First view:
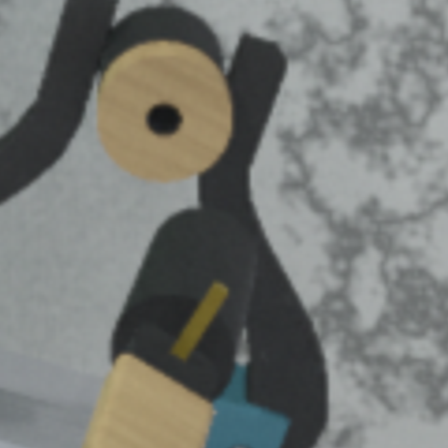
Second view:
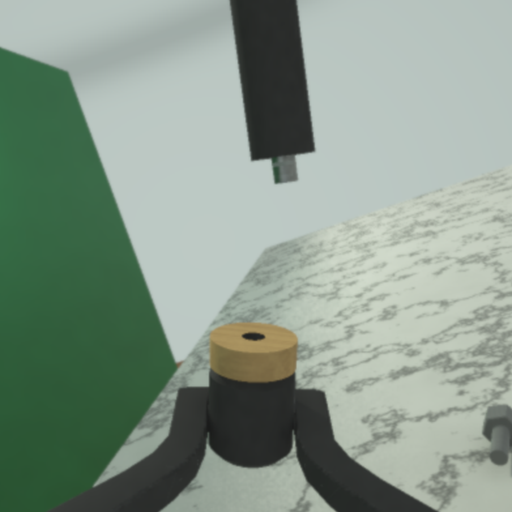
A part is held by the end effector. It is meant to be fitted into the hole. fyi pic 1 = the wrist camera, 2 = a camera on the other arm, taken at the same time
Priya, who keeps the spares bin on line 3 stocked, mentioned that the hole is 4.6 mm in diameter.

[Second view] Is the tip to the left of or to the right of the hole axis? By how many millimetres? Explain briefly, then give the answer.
Tip at (286, 182), hole at (253, 336)
Gap along the axis ≈ 30.2 mm
Pushed straight in, it lands at (279, 341)
Its miss has a component of 26.4 px to the right
Scale that way ≈ 5.25 px/mm
Offset = 26.4 / 5.25 = 5.0 mm
Answer: 5.0 mm right

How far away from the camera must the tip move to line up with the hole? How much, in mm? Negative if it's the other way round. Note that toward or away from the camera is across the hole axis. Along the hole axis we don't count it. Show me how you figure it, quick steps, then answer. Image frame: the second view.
The second view: tip at (286, 182), hole at (253, 336)
The first view: tip at (206, 245), hole at (163, 119)
Let g be the gap along the axis, d the offset away from the second view's camera, and s the offset to the right in the second view
s ≈ 5.0 mm
In the second view it looks 27.6 mm out along the axis: 0.94 g + 0.34 d - 0.01 s = 27.6
In the first view it looks 14.1 mm out along the axis: 0.35 g - 0.87 d + 0.35 s = 14.1
Solving: g = 30.2 mm, d = -2.1 mm
Answer: 2.1

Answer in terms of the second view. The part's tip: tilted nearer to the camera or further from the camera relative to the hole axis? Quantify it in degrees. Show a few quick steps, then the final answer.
If it were straight, the part would be seen about 84° from end-on
It's seen about 89° from end-on
Its rear end leans 89 - 84 = 5° further from the camera, so its tip points nearer to the camera
Answer: 5° nearer

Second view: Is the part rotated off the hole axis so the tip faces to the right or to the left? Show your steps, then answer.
Tip at (286, 182)
30 mm back along its center line: (264, 12)
If it were straight, that would be at (293, 6)
The difference has a component of 29.0 px to the left
At about 5.82 px/mm, that's 29.0 / 5.82 = 5.0 mm
Its rear end leans asin(5.0 / 30) = 10° that way, so its tip points to the right
Answer: right

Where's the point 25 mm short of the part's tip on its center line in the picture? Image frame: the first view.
(183, 320)

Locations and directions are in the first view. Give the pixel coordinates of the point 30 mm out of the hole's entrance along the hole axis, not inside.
(169, 214)

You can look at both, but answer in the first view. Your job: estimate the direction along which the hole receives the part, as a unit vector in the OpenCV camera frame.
[0.09, -0.33, 0.94]

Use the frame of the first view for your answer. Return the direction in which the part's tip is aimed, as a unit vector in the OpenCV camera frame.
[0.23, -0.20, 0.95]

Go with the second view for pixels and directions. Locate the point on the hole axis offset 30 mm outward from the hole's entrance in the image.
(258, 181)

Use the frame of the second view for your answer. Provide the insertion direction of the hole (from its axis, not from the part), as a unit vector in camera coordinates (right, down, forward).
[-0.02, 0.98, 0.20]

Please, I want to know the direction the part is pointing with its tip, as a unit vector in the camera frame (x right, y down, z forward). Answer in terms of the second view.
[0.14, 0.99, 0.10]

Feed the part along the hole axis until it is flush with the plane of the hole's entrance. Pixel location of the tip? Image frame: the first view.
(196, 146)
